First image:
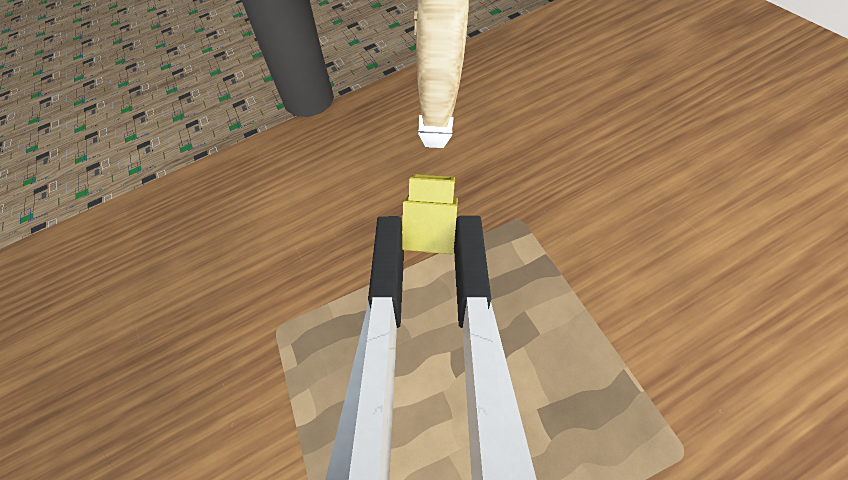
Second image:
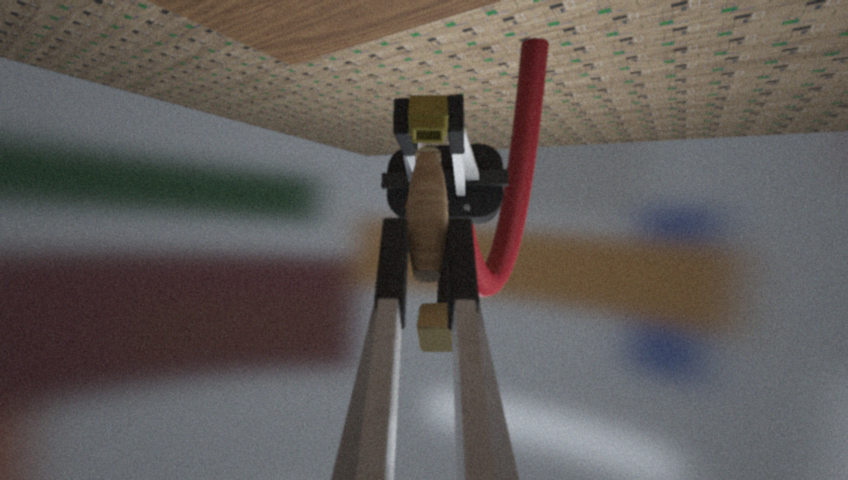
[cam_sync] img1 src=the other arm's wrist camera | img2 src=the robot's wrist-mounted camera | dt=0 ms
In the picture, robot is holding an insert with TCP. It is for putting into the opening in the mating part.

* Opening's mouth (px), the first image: (432, 177)
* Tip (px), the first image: (434, 147)
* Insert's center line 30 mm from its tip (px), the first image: (441, 39)
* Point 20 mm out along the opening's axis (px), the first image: (436, 111)
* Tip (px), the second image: (427, 149)
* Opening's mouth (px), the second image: (427, 135)
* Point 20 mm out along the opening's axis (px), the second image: (427, 166)
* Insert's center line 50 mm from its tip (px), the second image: (427, 244)
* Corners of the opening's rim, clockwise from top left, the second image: (415, 131), (440, 131), (440, 140), (415, 140)
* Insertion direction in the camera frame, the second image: [0.02, -0.77, 0.63]
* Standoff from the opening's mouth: 9.3 mm
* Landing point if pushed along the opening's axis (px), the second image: (427, 135)
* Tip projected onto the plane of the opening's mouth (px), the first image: (432, 177)
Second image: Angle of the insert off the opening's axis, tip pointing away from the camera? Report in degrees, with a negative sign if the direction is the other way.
0
